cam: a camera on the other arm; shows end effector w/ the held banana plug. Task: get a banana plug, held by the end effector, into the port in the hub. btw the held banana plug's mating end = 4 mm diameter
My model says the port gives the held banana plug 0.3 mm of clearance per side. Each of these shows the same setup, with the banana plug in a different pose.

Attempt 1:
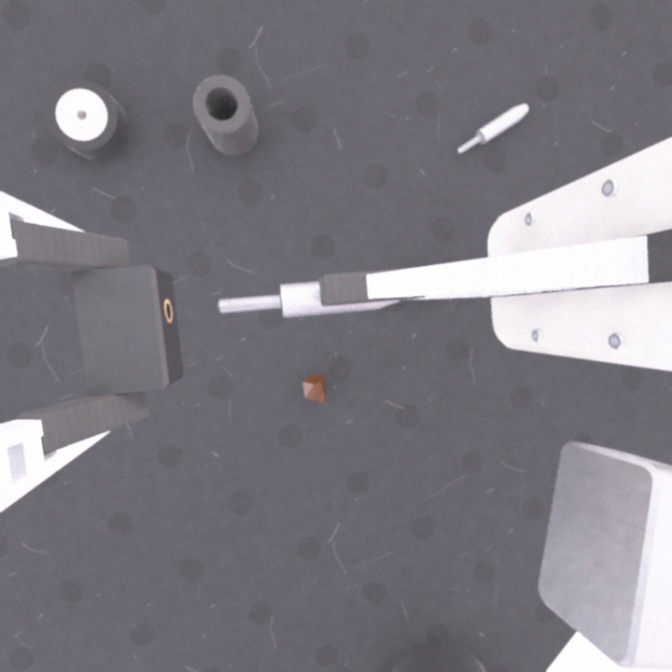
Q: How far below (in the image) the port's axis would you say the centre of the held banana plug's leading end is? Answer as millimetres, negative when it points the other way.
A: 0
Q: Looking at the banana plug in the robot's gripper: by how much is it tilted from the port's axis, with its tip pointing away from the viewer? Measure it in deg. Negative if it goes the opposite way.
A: 0
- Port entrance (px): x=168, y=310
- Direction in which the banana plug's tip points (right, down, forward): [-0.98, 0.10, -0.14]
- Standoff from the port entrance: 14 mm

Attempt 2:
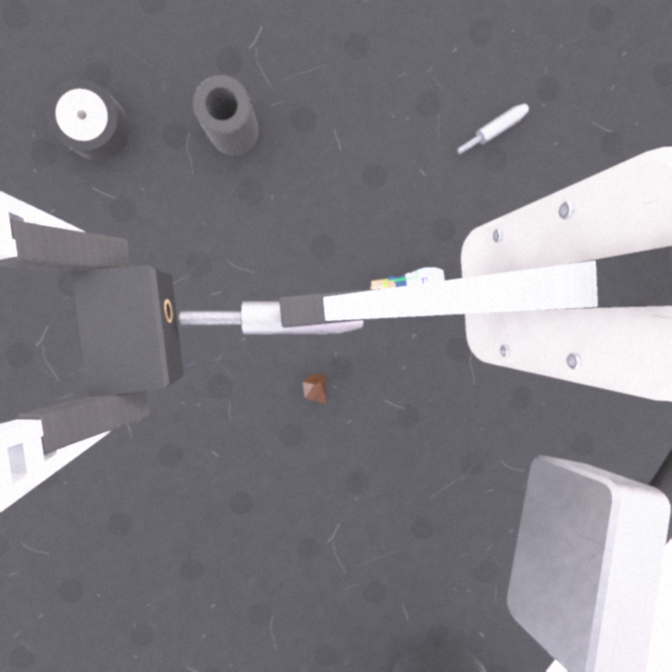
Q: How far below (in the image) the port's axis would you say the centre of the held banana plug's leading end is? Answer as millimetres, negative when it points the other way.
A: 2
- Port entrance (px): x=168, y=310
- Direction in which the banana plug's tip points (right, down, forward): [-0.99, 0.01, -0.15]
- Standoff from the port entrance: 2 mm

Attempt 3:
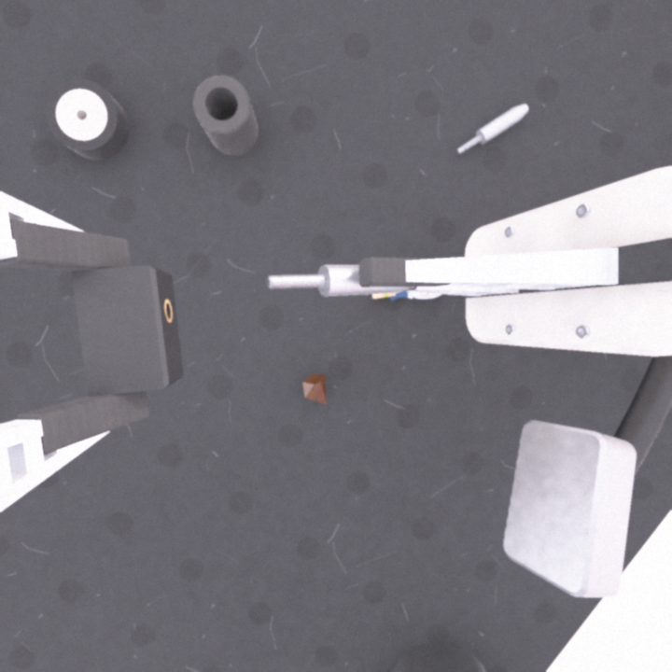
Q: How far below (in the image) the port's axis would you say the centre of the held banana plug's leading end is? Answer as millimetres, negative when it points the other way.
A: -6
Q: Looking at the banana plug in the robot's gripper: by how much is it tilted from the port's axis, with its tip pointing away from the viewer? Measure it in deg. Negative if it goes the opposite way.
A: -19
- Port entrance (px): x=168, y=310
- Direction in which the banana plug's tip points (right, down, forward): [-0.88, 0.09, -0.46]
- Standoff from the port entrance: 28 mm
